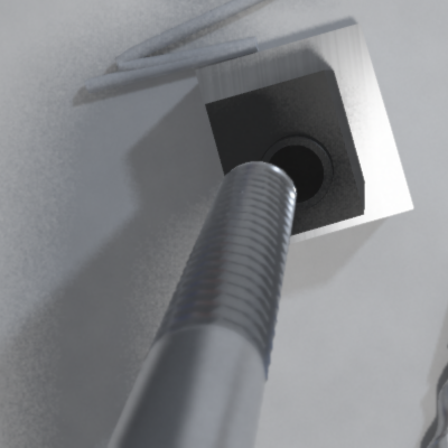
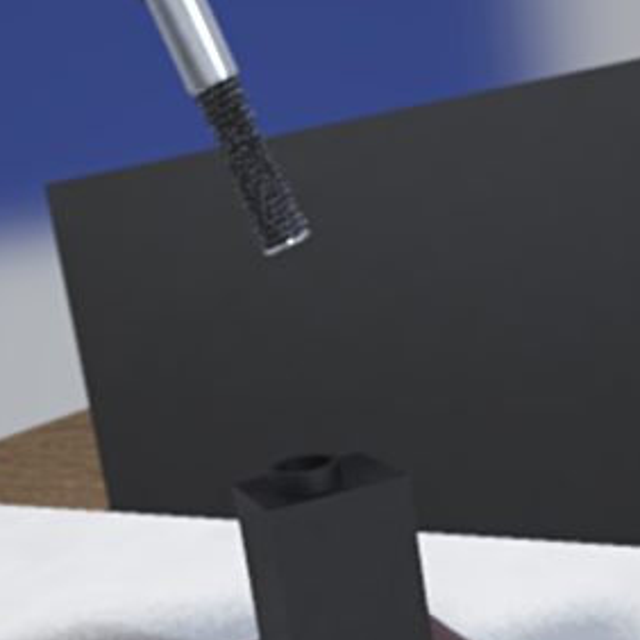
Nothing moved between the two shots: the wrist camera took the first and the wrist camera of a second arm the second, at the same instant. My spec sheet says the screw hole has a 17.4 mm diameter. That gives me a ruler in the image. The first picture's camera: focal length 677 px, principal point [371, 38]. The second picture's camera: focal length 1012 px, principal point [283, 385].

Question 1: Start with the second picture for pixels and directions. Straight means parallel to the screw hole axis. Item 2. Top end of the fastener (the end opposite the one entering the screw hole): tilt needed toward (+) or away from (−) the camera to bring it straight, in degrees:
-2°

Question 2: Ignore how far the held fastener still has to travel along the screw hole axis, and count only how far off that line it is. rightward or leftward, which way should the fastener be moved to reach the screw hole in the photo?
leftward

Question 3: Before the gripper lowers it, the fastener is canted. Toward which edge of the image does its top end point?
Left

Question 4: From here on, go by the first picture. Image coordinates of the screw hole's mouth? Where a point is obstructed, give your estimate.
[295, 173]

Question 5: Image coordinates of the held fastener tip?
[257, 196]

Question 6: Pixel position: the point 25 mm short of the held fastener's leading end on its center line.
[237, 264]

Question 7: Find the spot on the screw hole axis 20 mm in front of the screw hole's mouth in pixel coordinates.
[287, 185]

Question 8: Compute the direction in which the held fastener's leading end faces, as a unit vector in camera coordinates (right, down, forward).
[-0.03, -0.22, 0.97]

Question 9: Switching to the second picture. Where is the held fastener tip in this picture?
[287, 244]

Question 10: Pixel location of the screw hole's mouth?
[304, 463]

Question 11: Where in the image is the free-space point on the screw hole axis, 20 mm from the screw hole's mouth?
[294, 402]

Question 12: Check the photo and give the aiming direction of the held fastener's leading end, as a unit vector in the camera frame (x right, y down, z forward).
[0.42, 0.88, 0.20]

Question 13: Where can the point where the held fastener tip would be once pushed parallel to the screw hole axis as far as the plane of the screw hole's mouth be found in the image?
[322, 460]

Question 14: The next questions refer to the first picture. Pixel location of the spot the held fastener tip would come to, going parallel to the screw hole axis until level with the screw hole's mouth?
[294, 154]
